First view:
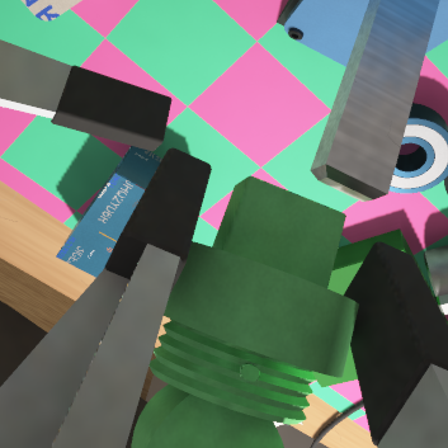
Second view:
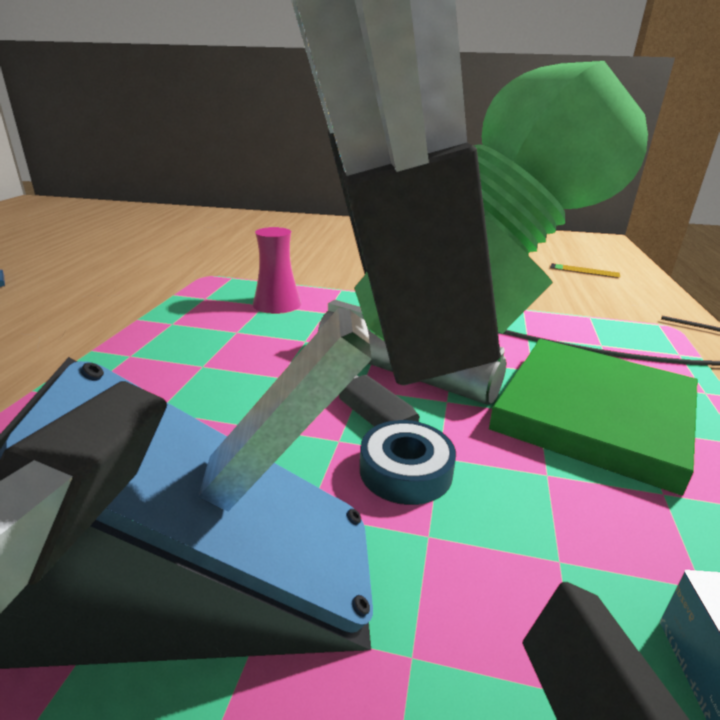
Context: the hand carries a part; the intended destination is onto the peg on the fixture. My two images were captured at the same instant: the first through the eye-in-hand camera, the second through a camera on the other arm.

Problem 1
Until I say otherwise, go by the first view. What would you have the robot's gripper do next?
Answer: Tilt the part's tail end 2 degrees to the left, pivoting on its leading end. Twist it 2 degrees clockwise, as seen from its tail end. Move the part 11.3 mm to the right and 3.9 mm away from the viewer. Then slide it straight on.
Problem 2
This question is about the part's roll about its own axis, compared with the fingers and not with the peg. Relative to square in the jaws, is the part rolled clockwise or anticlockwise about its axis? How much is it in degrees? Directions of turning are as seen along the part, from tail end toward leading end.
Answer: 0 degrees
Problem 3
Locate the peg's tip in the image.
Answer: (345, 190)
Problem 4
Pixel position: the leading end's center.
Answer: (288, 199)
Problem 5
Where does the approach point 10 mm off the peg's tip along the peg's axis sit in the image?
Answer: (332, 232)
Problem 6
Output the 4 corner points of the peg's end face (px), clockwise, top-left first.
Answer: (318, 180), (327, 177), (373, 199), (362, 202)
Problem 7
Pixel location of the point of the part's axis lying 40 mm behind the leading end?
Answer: (221, 409)
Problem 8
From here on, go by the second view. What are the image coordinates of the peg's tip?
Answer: (359, 326)
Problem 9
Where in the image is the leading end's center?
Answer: (386, 326)
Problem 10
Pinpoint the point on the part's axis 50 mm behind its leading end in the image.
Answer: (566, 125)
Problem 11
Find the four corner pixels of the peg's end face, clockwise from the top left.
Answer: (350, 309), (365, 321), (369, 344), (352, 331)
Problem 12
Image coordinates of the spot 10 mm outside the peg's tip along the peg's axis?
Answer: (387, 295)
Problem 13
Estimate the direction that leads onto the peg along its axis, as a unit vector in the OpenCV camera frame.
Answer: [-0.64, 0.69, 0.33]
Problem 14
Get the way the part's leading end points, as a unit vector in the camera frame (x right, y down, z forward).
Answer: [-0.64, 0.71, 0.29]
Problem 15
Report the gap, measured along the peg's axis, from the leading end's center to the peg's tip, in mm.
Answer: 7.3 mm
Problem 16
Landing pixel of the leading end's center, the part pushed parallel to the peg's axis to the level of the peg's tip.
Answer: (363, 350)
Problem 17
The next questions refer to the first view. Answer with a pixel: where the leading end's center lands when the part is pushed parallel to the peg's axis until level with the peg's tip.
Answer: (299, 168)
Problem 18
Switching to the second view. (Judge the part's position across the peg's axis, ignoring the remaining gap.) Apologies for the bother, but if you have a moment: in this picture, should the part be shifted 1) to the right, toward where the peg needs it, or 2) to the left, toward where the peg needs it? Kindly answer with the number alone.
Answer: 2
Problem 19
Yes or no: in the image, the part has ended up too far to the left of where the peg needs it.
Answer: No
